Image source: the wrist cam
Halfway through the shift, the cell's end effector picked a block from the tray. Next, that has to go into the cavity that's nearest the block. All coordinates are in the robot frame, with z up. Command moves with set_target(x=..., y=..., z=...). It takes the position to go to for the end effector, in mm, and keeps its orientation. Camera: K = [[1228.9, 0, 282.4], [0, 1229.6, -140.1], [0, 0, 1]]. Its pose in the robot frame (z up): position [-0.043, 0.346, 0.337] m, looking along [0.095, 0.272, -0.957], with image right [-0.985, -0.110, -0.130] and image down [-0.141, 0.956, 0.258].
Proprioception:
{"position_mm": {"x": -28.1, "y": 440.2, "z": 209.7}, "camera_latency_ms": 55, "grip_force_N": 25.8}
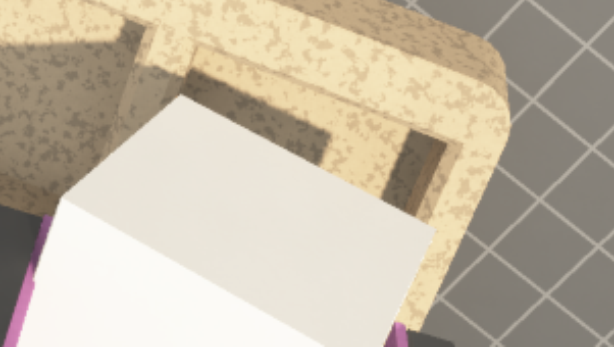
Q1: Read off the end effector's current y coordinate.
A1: 440.2 mm
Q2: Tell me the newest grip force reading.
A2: 25.8 N
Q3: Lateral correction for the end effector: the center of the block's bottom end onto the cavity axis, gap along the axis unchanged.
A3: set_target(x=-28.2, y=440.1, z=209.7)
